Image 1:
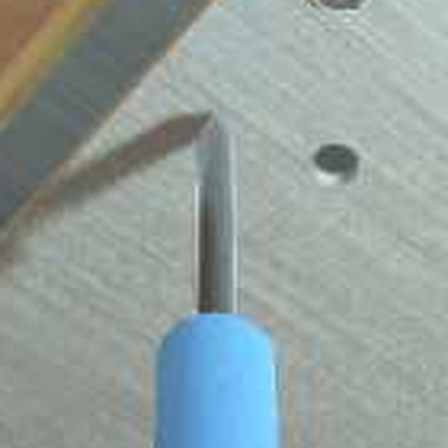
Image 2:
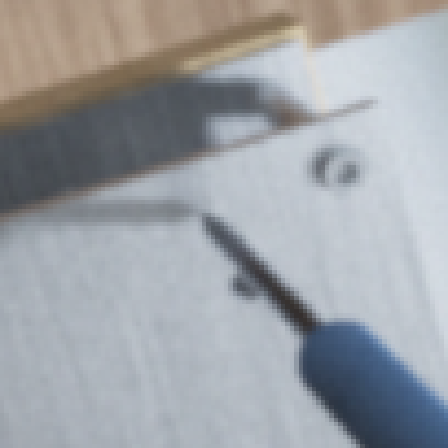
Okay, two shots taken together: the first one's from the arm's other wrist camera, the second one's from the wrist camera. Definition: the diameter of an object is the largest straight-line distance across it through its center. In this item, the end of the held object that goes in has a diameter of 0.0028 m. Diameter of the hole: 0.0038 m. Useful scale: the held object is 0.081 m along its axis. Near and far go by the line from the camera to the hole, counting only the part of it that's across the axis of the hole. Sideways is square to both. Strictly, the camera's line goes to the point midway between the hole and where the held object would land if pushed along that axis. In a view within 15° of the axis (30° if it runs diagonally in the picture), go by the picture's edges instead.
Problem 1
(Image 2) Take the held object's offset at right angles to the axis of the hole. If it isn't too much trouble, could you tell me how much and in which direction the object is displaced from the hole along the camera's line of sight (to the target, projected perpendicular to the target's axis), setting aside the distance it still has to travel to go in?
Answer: 10.0 mm toward the camera
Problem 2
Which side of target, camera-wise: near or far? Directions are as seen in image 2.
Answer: Near.
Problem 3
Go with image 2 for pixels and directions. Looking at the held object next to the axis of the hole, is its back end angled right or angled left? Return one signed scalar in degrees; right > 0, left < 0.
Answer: +3
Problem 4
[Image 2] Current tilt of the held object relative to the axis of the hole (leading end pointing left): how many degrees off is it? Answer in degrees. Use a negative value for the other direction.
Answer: +3
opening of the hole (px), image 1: (334, 165)
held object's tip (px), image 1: (215, 114)
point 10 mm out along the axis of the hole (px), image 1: (336, 244)
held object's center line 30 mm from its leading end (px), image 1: (215, 362)
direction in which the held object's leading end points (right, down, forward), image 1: [-0.04, -0.73, 0.68]
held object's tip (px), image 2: (202, 213)
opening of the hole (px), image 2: (247, 286)
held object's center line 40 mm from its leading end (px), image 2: (400, 424)
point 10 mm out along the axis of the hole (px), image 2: (285, 334)
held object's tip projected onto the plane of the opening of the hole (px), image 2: (201, 212)
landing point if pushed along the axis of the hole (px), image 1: (215, 113)
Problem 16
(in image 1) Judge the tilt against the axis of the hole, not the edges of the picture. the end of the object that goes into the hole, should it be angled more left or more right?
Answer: right
